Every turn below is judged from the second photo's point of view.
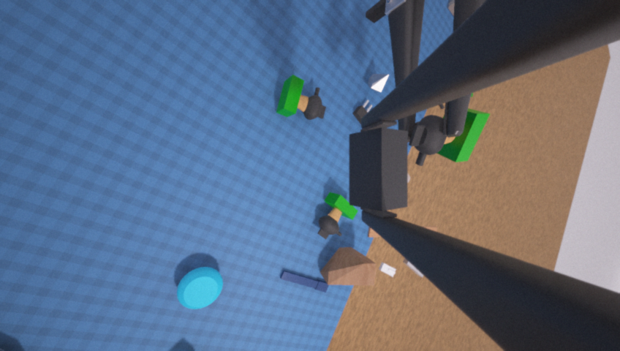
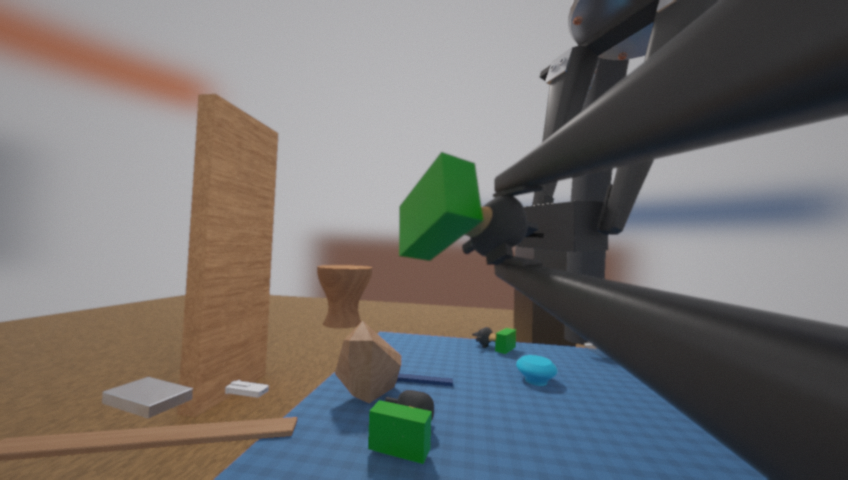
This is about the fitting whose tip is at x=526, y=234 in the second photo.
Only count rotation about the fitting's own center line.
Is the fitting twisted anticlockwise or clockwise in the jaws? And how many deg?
anticlockwise, 26 deg
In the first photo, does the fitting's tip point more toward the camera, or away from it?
toward
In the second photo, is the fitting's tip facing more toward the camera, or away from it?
away
